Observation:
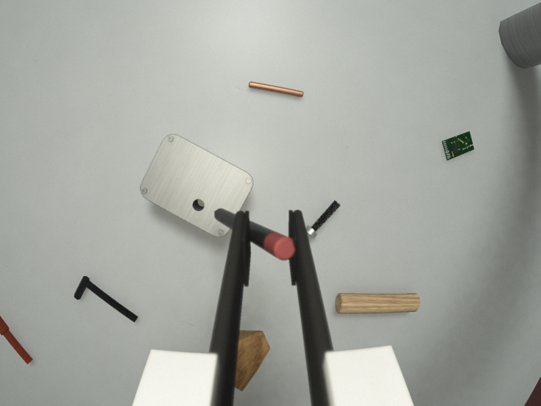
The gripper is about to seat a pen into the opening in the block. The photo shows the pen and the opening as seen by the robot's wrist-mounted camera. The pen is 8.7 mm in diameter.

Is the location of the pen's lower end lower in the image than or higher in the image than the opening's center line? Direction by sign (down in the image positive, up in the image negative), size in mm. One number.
2
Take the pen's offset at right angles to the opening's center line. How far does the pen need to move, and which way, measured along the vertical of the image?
2 mm toward the top
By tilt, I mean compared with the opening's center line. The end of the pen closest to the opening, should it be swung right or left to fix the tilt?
It should be swung right.
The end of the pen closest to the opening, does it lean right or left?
It leans left.
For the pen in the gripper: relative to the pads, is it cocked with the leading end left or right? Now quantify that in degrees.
22° left
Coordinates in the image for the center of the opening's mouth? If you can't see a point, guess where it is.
(198, 205)
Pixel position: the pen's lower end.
(214, 211)
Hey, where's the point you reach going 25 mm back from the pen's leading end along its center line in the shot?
(223, 216)
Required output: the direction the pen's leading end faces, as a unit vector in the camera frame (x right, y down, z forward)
[-0.39, -0.09, 0.92]
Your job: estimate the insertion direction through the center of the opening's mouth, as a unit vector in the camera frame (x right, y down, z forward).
[-0.10, -0.11, 0.99]
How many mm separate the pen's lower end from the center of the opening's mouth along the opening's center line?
Unclear from nearly end-on: probably 8 to 33 mm. A side view would settle it.
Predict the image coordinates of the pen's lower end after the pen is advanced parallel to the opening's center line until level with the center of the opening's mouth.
(216, 207)
